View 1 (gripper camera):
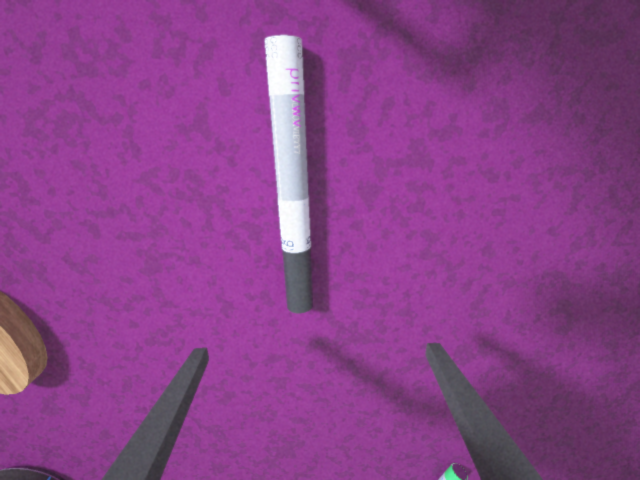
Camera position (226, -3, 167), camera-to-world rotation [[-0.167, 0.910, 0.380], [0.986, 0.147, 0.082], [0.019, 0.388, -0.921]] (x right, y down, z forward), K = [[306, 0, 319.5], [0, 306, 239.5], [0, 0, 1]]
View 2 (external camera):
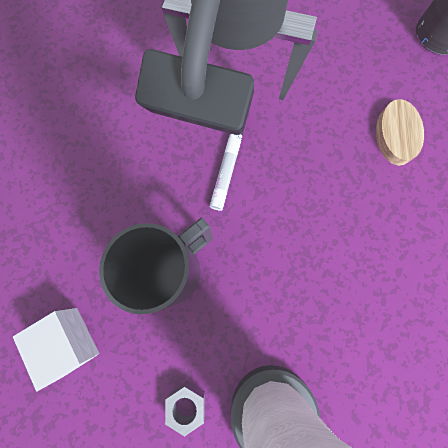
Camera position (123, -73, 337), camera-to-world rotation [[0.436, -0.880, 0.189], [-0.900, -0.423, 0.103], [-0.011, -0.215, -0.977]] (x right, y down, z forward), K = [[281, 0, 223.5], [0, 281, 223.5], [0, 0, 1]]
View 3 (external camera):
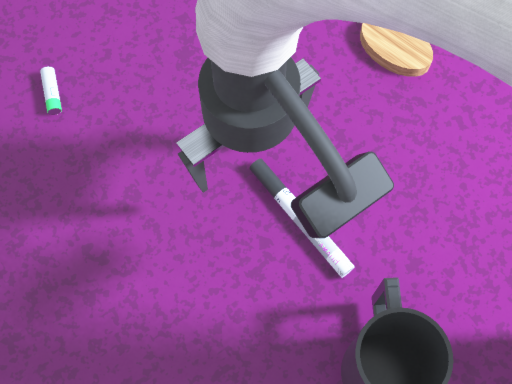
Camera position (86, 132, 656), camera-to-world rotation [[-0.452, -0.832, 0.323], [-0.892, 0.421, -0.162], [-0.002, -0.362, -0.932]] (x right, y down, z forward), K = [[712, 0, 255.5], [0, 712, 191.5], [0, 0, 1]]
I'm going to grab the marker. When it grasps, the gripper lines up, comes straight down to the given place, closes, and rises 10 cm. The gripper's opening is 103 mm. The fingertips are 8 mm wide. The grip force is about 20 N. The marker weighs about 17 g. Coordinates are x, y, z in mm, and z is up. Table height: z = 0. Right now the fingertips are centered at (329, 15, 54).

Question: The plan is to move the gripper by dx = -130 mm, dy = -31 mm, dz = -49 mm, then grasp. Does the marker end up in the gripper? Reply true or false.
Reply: true

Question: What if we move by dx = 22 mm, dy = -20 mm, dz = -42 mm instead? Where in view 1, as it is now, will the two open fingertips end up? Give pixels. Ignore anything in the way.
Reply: (196, 326) and (362, 323)

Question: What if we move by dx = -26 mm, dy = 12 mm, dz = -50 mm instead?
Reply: (257, 259) and (430, 256)

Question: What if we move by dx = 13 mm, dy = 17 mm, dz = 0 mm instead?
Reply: (242, 376) and (451, 372)
